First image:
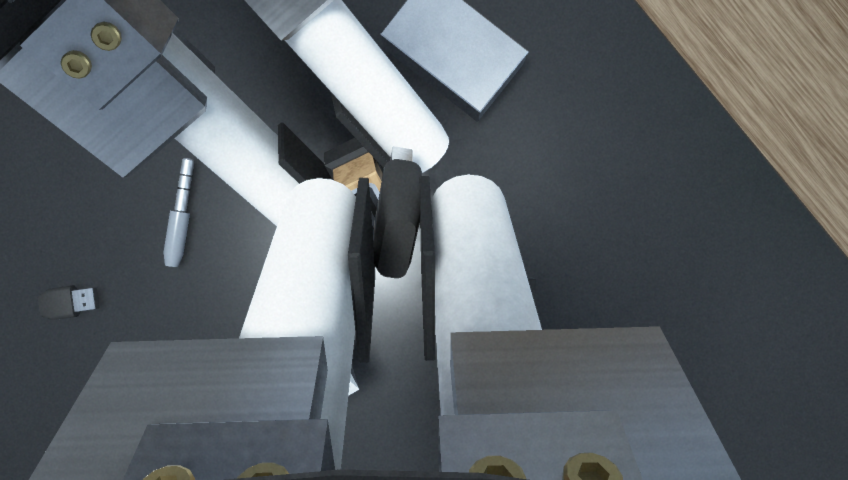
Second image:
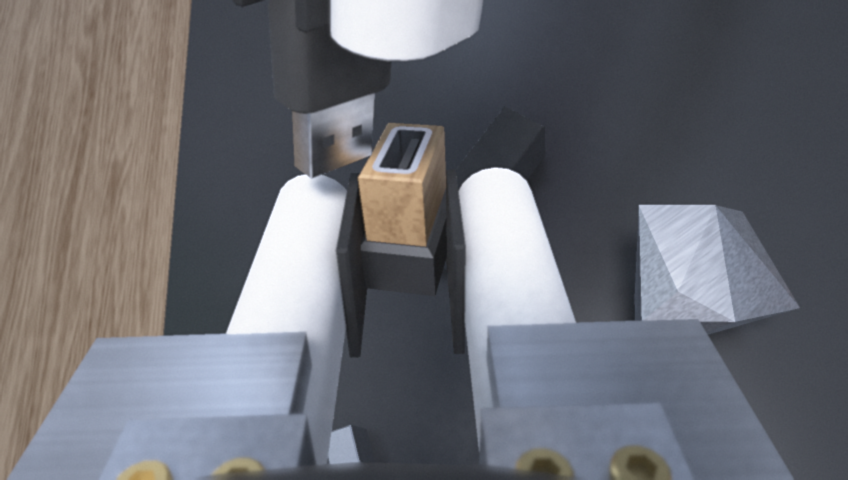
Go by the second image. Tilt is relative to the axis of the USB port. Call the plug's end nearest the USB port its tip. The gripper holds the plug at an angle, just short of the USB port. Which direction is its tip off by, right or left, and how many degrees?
Left, 8 degrees
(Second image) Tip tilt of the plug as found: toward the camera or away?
As found, the tip is tilted 2° away from the camera.
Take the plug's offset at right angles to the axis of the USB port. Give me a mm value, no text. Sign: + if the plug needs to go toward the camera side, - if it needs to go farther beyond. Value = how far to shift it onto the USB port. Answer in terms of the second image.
-3.4
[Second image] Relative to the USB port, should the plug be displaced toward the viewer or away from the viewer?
Away from the viewer
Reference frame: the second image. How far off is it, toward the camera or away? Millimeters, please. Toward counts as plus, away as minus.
+3.4 mm
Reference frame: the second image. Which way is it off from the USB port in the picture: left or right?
Left
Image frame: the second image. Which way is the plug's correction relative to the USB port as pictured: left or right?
Right
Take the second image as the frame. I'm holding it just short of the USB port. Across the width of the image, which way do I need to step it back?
To the right.
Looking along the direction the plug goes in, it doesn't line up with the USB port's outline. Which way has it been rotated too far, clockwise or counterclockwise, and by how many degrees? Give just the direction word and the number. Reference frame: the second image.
clockwise 34
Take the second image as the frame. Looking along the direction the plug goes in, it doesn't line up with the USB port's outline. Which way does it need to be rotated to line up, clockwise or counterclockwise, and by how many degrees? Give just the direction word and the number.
counterclockwise 34
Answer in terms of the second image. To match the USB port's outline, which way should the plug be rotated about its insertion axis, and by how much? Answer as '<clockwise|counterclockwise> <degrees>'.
counterclockwise 34
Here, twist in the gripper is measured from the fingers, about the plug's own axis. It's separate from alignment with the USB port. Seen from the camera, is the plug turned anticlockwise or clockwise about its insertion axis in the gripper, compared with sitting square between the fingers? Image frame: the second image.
Clockwise
